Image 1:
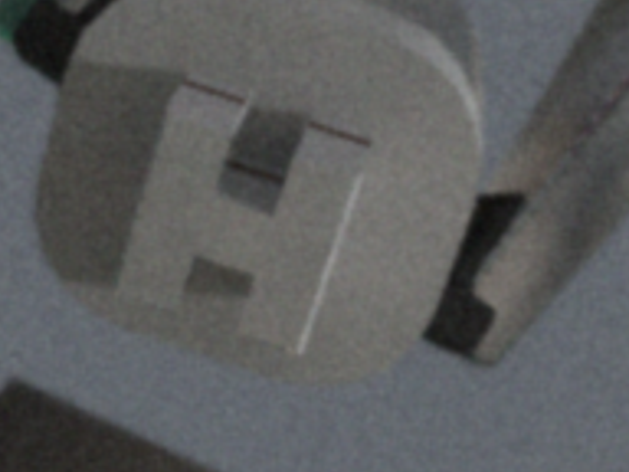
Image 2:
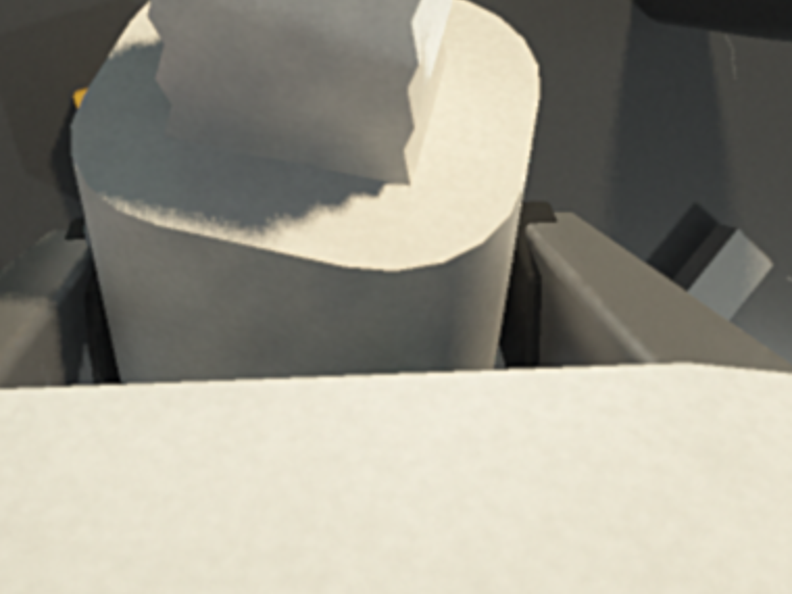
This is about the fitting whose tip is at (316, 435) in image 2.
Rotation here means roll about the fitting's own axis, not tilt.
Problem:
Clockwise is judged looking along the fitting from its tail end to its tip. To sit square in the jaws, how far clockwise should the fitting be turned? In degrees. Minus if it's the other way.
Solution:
-17.3
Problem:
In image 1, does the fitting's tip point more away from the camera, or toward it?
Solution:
Toward
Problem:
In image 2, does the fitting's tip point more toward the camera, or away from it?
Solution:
Away
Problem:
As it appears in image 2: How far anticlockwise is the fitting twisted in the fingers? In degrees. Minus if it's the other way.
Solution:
-17.3
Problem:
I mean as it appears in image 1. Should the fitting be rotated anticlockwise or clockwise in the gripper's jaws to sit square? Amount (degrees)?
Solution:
Clockwise, 17.3°
